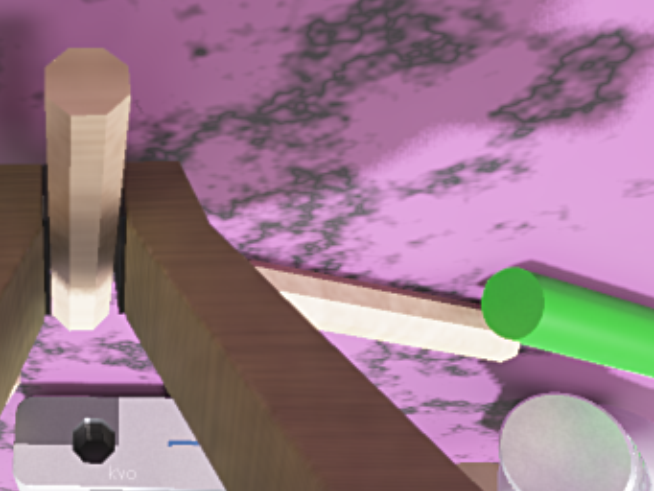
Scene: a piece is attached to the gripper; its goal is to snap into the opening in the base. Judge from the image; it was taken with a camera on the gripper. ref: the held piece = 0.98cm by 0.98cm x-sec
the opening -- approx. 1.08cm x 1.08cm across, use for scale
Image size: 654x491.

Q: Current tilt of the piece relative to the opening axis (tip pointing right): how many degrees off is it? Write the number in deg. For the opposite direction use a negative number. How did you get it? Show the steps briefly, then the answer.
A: Tip at (80, 303)
50 mm back along its center line: (85, 151)
If it were straight, that would be at (68, 151)
The difference has a component of 16.8 px right
At about 7.7 px/mm, that's 16.8 / 7.7 = 2.2 mm
Its tail end leans asin(2.2 / 50) = 3° that way, so its tip points left
Final answer: -3
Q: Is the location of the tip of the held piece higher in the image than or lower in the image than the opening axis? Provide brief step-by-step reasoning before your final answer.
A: Tip at (80, 303), opening at (93, 440)
Gap along the axis ≈ 79.6 mm
Pushed straight in, it lands at (90, 427)
Its miss has a component of 12.9 px up in the image
Scale that way ≈ 4.16 px/mm
Offset = 12.9 / 4.16 = 3.1 mm
Final answer: Higher
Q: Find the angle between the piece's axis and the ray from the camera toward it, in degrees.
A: 22 deg
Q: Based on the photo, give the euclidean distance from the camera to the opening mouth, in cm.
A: 23.0 cm
